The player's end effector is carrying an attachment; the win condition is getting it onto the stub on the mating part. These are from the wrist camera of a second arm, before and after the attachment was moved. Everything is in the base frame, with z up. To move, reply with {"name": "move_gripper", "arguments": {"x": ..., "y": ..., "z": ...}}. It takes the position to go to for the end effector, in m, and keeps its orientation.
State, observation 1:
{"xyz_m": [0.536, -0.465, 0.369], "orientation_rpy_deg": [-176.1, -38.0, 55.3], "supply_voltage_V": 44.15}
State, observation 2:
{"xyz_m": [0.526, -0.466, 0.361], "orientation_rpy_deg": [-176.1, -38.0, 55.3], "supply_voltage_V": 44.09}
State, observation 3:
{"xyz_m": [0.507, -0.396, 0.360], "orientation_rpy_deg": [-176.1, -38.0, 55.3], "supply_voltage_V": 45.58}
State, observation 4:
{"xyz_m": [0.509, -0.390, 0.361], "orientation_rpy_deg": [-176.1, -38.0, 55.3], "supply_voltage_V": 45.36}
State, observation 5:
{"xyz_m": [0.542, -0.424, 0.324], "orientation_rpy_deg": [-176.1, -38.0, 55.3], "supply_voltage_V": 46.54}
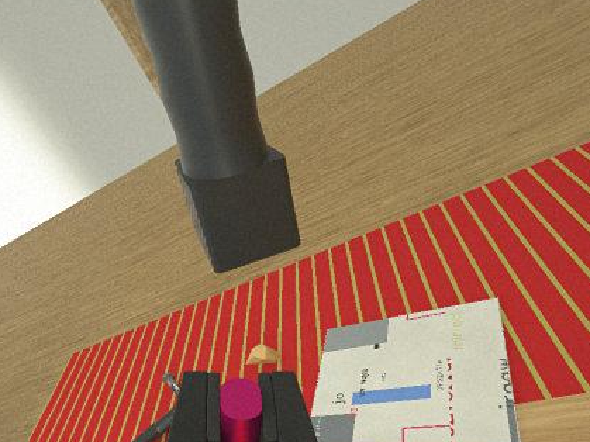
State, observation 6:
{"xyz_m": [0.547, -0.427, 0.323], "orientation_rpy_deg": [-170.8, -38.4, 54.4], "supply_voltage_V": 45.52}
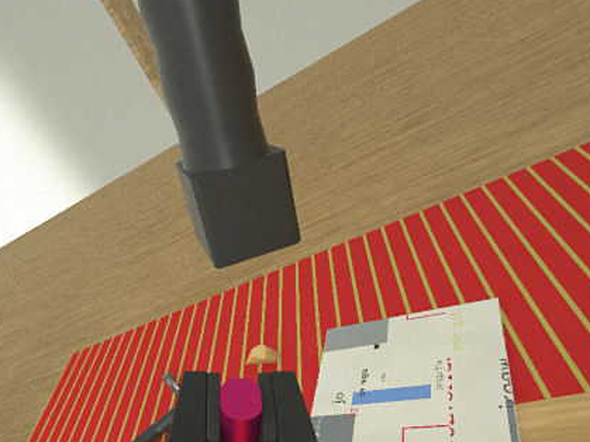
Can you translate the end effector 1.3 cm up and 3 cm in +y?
{"name": "move_gripper", "arguments": {"x": 0.547, "y": -0.397, "z": 0.336}}
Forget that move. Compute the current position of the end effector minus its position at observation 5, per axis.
[0.005, -0.003, -0.001]
